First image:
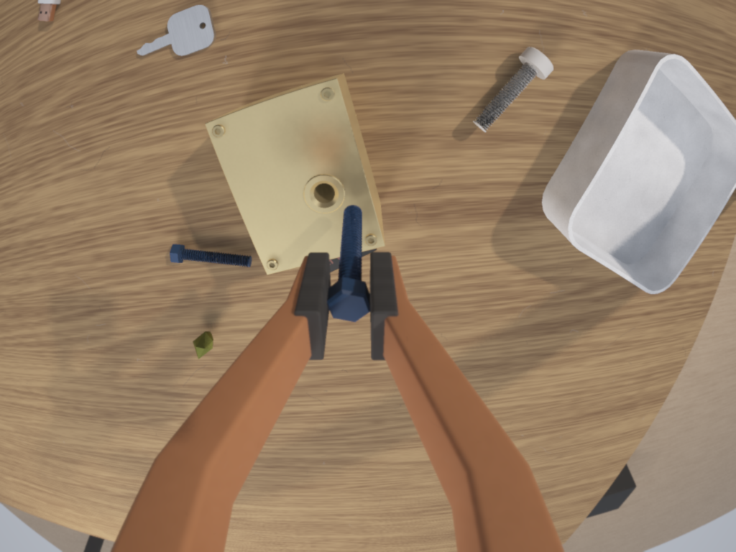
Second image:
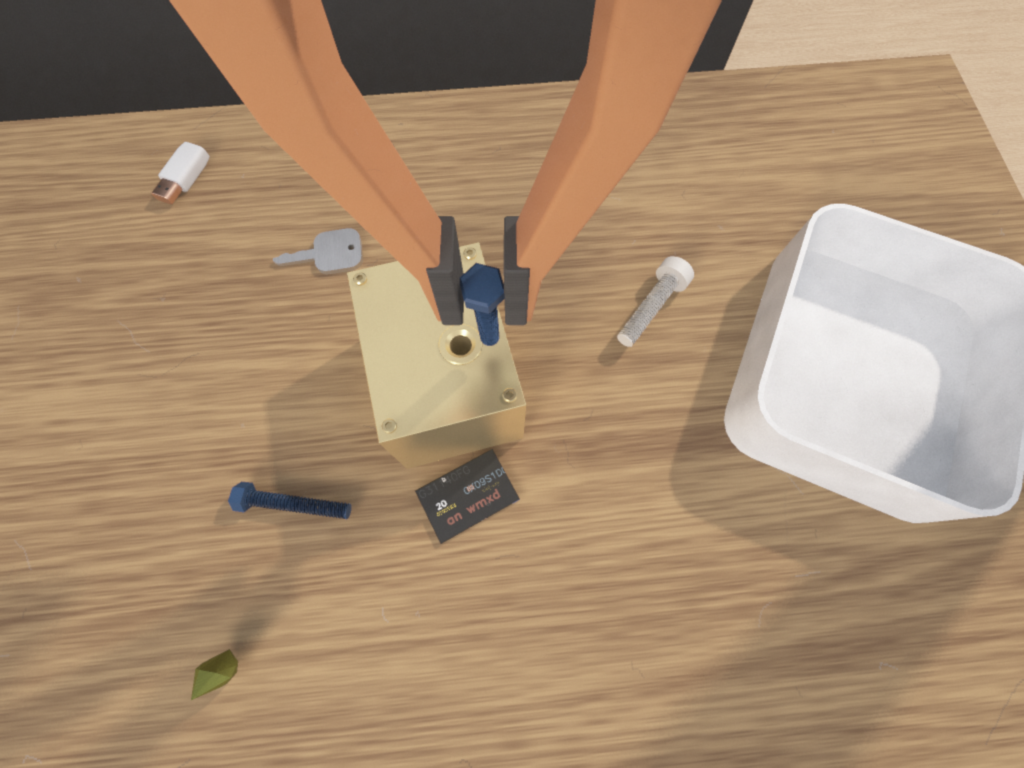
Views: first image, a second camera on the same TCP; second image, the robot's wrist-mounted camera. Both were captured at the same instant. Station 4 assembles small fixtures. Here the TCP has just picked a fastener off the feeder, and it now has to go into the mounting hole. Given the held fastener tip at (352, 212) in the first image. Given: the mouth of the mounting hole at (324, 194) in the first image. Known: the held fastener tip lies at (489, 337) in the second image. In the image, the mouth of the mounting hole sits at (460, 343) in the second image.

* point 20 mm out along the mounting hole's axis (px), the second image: (455, 322)

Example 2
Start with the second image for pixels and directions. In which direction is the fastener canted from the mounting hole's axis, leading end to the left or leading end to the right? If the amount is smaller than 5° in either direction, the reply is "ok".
ok
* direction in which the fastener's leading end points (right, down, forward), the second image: [0.00, 0.18, 0.98]

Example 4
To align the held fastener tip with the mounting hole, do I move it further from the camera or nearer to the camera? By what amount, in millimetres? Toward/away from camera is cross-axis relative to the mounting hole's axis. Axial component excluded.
further, 5.4 mm

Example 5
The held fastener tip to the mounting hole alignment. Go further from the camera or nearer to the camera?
further
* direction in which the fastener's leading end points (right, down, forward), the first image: [0.00, -0.65, 0.76]
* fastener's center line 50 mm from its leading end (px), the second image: (483, 291)
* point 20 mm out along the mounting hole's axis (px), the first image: (319, 211)
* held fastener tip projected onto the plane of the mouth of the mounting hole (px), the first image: (353, 200)

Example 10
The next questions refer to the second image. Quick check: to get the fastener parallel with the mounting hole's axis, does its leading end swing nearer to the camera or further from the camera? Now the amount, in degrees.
nearer, 8°
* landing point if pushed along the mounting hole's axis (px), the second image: (491, 350)
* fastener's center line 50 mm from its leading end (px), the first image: (349, 294)
